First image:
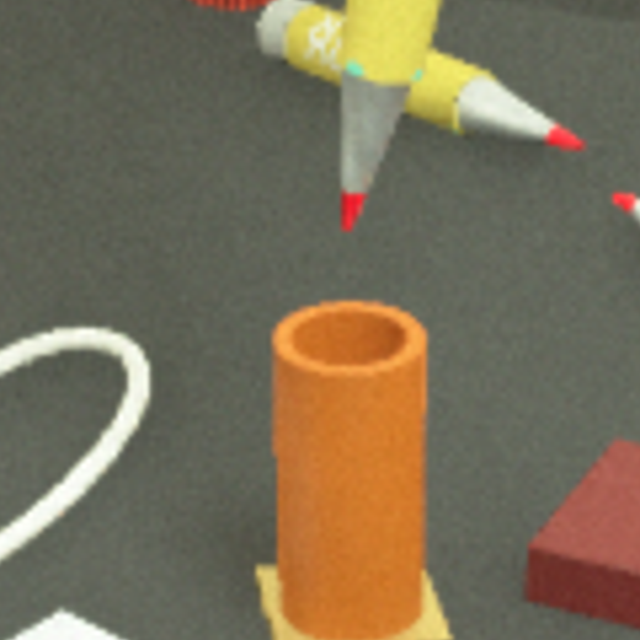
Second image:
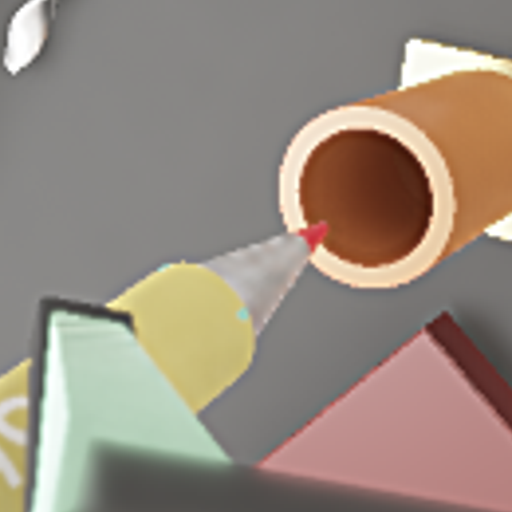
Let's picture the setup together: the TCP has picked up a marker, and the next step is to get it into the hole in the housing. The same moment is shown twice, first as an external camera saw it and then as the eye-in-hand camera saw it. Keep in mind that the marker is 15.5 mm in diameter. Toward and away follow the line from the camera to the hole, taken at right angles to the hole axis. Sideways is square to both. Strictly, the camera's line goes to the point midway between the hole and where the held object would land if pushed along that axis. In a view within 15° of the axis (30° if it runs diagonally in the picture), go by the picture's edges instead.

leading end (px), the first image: (346, 229)
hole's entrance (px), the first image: (349, 337)
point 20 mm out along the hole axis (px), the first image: (348, 237)
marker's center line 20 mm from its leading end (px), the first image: (367, 128)
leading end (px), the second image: (323, 227)
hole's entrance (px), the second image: (364, 197)
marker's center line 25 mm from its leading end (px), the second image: (229, 299)
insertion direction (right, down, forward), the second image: [0.54, -0.09, 0.84]
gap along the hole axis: 20.6 mm
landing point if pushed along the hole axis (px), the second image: (377, 200)
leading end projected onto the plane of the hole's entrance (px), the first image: (347, 332)
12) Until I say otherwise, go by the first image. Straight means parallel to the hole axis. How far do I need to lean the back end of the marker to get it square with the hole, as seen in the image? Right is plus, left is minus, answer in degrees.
-11°
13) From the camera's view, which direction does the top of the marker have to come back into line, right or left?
Left
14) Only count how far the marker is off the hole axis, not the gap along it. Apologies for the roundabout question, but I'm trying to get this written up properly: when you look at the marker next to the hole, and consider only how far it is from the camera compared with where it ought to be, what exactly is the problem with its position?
It's too far from the camera
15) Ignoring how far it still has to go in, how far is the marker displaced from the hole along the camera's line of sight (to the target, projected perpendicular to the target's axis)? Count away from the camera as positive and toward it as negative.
+2.0 mm
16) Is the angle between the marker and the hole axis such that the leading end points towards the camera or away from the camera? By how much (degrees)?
1° away
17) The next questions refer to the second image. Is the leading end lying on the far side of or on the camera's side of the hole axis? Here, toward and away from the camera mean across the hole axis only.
camera's side
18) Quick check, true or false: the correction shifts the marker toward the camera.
False
